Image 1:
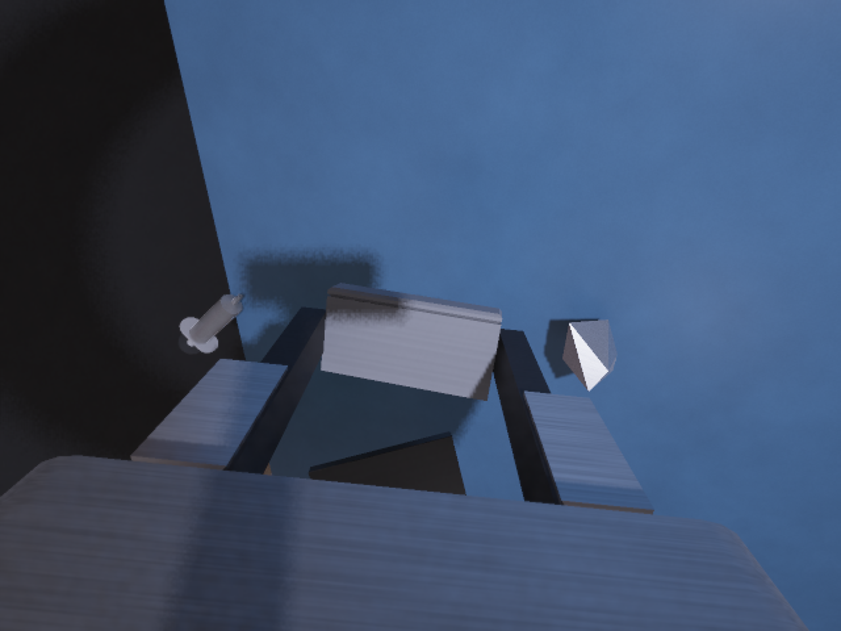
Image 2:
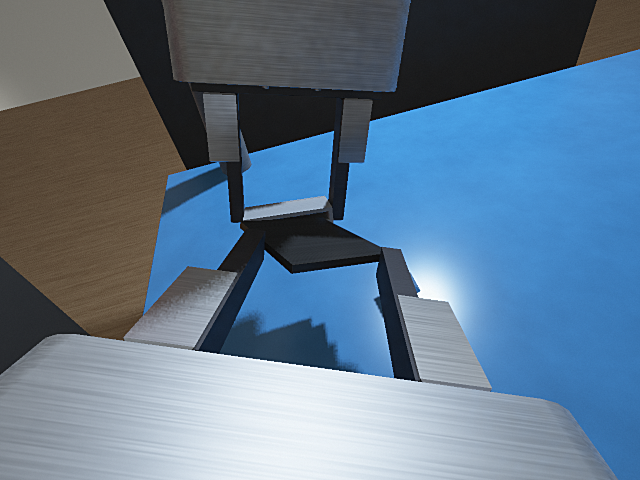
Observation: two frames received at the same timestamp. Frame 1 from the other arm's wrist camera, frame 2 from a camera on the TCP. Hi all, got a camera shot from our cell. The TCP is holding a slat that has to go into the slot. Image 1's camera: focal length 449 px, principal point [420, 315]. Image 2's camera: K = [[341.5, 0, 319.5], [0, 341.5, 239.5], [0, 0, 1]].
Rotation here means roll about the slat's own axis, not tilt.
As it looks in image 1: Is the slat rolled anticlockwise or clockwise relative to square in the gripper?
Clockwise
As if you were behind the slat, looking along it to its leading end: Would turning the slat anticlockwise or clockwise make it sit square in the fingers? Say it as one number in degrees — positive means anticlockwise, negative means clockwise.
-2.1
